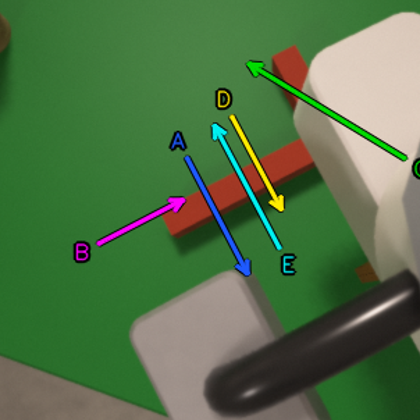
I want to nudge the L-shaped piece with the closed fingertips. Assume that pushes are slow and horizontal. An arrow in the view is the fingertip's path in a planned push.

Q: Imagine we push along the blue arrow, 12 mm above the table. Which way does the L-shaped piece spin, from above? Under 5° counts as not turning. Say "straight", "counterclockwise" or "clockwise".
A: counterclockwise
